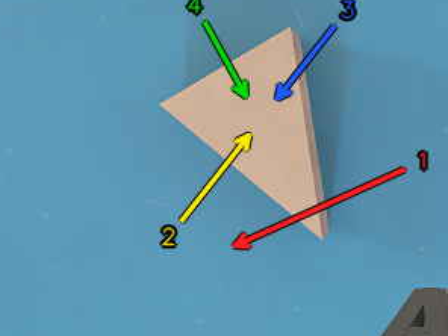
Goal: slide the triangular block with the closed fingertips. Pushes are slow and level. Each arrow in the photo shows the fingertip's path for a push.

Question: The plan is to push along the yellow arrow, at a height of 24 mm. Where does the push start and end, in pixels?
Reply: From [182, 220] to [248, 135]

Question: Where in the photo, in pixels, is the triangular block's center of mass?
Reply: [263, 122]

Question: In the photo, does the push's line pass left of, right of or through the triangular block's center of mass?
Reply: Through it

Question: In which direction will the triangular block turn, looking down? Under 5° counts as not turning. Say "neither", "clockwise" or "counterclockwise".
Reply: neither
